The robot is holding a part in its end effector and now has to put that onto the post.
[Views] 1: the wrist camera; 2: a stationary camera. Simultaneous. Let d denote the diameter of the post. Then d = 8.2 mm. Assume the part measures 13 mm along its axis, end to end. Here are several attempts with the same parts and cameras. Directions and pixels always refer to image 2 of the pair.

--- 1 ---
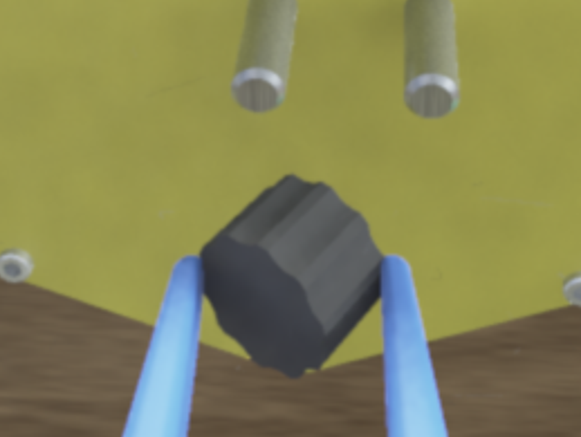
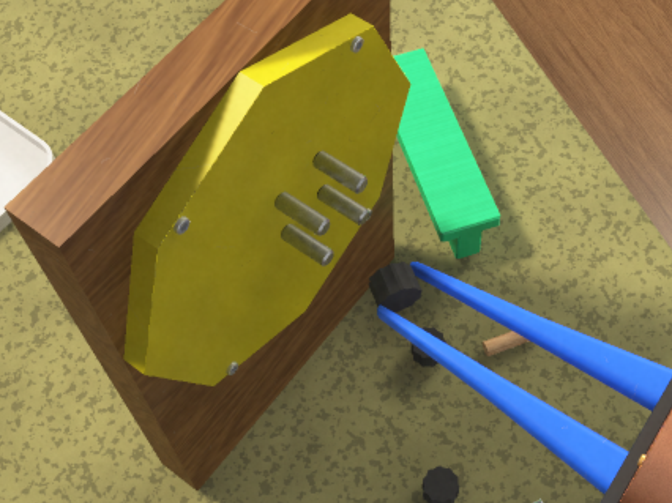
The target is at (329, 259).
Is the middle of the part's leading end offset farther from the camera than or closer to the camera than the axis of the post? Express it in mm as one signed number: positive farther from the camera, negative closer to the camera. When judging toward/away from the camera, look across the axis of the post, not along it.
8
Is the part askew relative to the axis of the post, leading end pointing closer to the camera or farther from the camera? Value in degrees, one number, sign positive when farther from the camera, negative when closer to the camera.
13.3
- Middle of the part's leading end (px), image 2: (389, 275)
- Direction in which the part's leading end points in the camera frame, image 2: [-0.35, -0.81, 0.47]

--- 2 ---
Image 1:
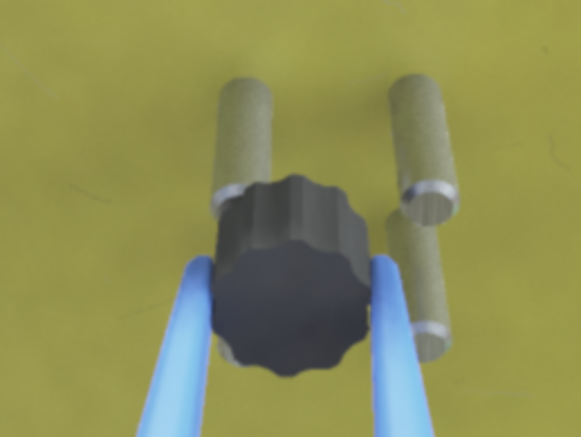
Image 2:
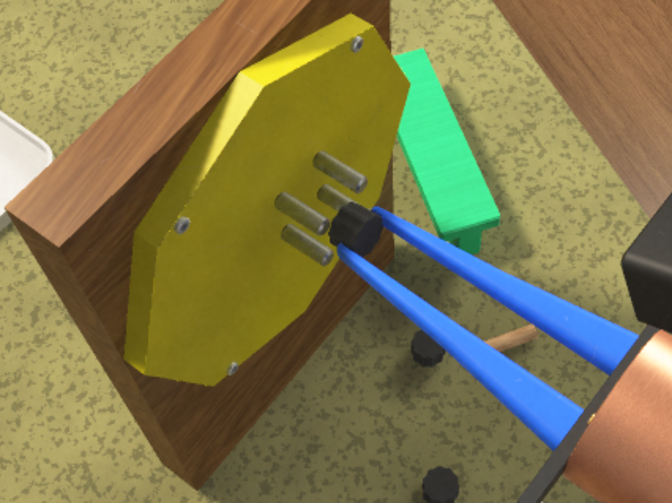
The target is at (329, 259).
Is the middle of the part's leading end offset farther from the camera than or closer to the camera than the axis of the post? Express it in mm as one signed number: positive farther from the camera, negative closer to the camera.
-20
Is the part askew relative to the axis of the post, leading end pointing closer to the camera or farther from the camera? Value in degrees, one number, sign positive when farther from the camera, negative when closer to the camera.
7.2
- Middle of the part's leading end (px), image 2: (343, 223)
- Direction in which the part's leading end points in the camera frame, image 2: [-0.78, -0.45, 0.44]
